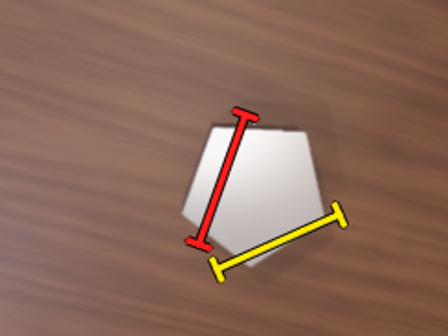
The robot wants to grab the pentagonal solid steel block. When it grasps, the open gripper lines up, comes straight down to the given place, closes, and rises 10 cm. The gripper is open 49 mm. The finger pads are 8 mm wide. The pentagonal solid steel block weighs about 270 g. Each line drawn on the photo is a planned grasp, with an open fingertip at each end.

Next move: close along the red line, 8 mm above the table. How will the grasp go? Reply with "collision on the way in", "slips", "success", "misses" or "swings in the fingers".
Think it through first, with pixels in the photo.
Open fingertips: [198, 244] and [245, 114]
Way in: clear.
The fingers overlap it by 14 mm from their tips.
Width at the pads: 38 mm
Once gripped, the pads press on it about 20° from head-on.
Weight: about 270 g
Center of mass: [252, 188], 11 mm horizontally from the middle of where it's gripped
The pads can hold that.
Answer: success
